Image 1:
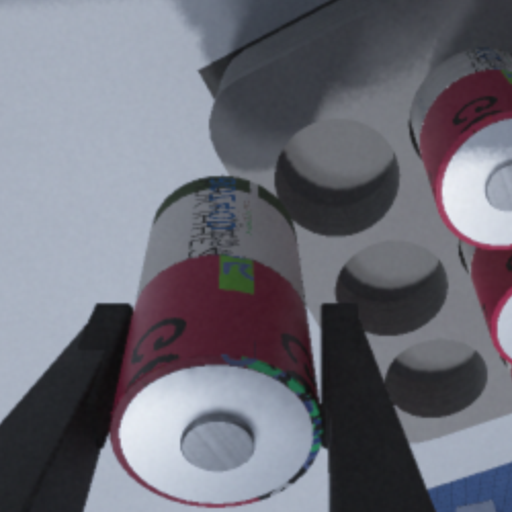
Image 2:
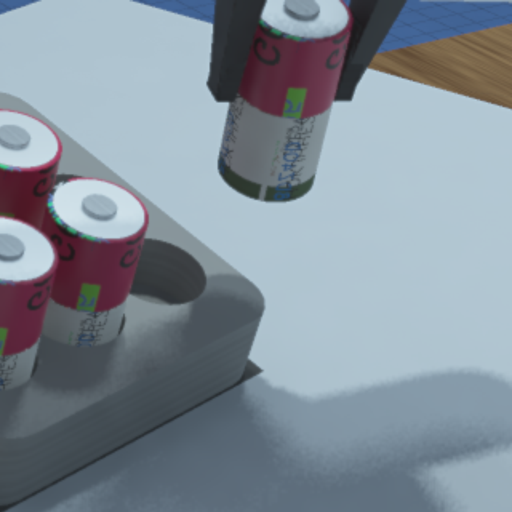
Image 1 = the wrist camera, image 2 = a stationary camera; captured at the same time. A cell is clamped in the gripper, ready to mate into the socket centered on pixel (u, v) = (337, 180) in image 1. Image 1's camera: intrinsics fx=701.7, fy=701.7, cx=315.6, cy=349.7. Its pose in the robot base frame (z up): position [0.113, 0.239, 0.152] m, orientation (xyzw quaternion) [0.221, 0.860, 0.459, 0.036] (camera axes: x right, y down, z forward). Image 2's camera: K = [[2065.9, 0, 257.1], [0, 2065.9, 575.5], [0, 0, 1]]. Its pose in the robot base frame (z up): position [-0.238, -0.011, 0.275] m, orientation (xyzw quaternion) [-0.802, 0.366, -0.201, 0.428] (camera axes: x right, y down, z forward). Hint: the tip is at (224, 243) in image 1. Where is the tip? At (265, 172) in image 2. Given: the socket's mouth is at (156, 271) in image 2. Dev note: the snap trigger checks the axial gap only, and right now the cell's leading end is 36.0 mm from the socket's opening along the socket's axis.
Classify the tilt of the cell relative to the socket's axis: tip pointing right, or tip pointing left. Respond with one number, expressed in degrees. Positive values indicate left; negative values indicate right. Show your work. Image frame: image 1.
Tip at (224, 243)
50 mm back along its center line: (218, 440)
If it were straight, that would be at (181, 441)
The difference has a component of 36.5 px right
At about 8.22 px/mm, that's 36.5 / 8.22 = 4.4 mm
Its rear end leans asin(4.4 / 50) = 5° that way, so its tip points left
Answer: +5
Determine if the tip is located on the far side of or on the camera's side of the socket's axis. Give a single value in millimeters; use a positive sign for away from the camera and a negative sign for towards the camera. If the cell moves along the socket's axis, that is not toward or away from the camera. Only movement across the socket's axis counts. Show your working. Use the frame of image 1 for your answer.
Image 1: tip at (224, 243), socket at (337, 180)
Image 2: tip at (265, 172), socket at (156, 271)
Let g be the gap along the axis, d the offset away from image 1's camera, and s the offset to the right in image 1
s ≈ -21.4 mm
In image 1 it looks 9.5 mm out along the axis: 0.4 g + 0.9 d + 0.15 s = 9.5
In image 2 it looks 32.9 mm out along the axis: 0.8 g + 0.55 d - 0.25 s = 32.9
Solving: g = 35.6 mm, d = -1.7 mm
Answer: -1.7
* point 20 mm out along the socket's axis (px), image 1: (339, 222)
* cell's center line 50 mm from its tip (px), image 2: (301, 9)
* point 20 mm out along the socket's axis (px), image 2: (173, 213)
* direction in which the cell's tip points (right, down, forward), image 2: [-0.17, 0.66, 0.73]
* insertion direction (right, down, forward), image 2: [-0.26, 0.67, 0.70]
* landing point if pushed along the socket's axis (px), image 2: (231, 277)
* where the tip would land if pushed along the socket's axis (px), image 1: (241, 163)
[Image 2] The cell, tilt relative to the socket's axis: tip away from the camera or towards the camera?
away
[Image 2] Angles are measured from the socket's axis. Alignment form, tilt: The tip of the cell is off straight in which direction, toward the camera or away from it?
The tip is off straight by 3° away from the camera.
